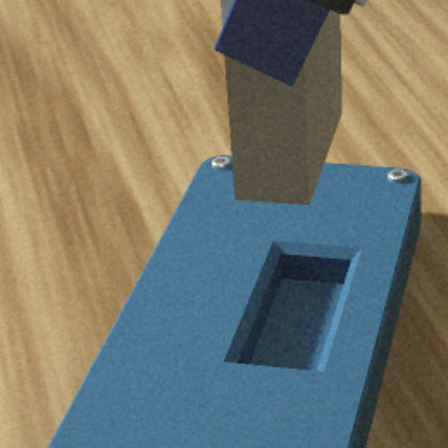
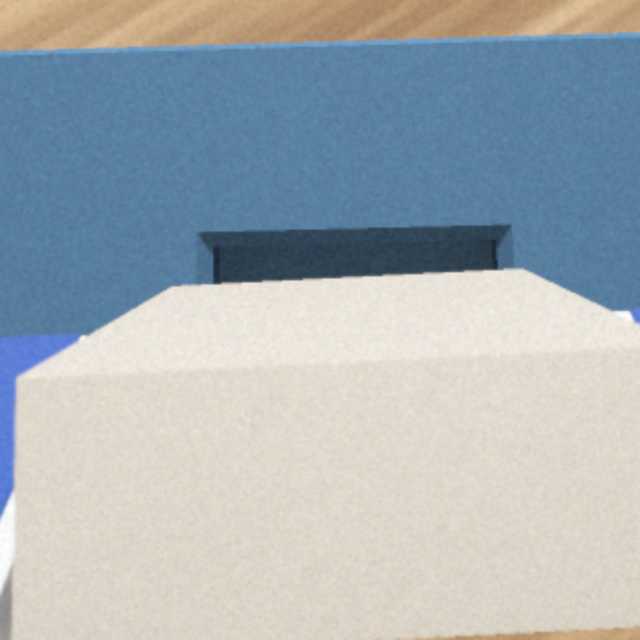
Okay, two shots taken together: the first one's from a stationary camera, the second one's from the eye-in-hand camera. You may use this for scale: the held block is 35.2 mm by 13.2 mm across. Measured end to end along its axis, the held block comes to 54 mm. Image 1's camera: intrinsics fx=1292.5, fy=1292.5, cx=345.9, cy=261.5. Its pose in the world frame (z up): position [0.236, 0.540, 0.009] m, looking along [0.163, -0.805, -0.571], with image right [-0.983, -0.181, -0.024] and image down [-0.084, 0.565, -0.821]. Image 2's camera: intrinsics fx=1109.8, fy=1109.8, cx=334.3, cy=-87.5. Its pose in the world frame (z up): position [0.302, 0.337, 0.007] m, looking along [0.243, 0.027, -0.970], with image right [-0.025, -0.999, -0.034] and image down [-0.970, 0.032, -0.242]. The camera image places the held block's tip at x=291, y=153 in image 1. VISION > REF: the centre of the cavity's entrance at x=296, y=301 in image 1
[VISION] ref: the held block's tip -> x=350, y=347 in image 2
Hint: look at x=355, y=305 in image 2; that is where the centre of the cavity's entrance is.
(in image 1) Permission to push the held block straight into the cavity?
Yes. It's lined up and straight, so push it straight in.
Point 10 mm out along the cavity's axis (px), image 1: x=294, y=260
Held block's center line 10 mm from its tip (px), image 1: x=289, y=105
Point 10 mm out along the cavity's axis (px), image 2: x=354, y=314
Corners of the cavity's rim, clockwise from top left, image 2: x=211, y=247, x=497, y=240, x=504, y=366, x=210, y=372
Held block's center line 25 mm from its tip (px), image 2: x=352, y=393
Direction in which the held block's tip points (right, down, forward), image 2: [0.01, 0.24, 0.97]
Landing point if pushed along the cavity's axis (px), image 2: x=356, y=310
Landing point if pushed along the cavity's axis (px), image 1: x=299, y=301
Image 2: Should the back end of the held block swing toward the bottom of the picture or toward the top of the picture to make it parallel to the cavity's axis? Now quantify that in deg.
0°
